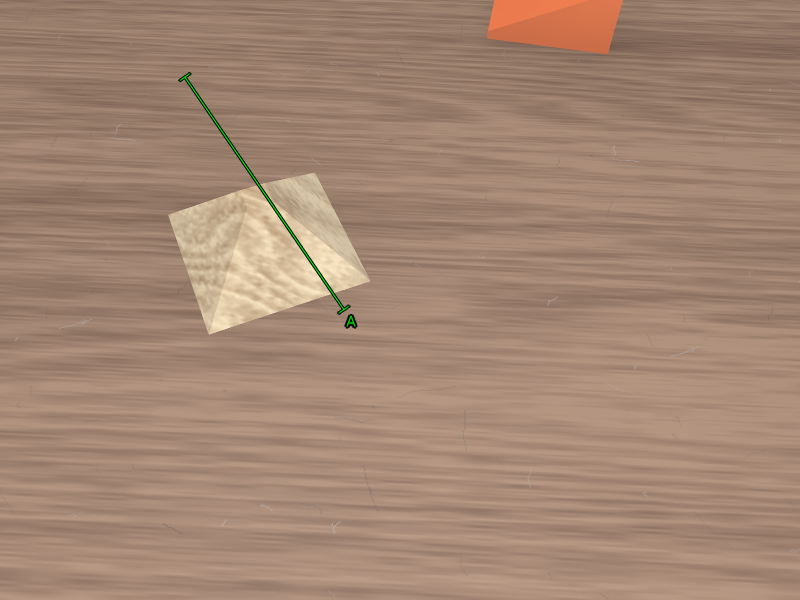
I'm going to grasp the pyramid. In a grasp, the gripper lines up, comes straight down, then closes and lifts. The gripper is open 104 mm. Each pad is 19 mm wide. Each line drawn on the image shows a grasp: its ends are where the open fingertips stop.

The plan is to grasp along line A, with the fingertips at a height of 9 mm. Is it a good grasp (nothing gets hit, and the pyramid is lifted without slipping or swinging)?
No.

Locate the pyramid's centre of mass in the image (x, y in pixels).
(263, 232)
